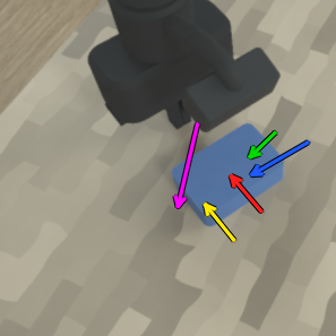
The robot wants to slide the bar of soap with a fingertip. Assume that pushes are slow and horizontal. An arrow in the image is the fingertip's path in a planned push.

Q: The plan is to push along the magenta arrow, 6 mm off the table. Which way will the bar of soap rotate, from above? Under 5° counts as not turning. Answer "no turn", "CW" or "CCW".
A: CCW
